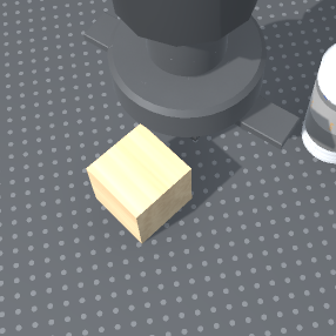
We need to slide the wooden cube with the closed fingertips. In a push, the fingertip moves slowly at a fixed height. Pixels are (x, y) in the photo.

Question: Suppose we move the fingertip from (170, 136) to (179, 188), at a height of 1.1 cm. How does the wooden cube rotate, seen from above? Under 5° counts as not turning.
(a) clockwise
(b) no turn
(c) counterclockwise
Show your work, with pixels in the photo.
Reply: In the photo, it goes mostly down.
The center of mass is at (141, 184). Projected to the push's height, it's at (142, 191).
The push's line passes right of the center of mass.
Pushing down, right of the center of mass, turns it clockwise.
Answer: a
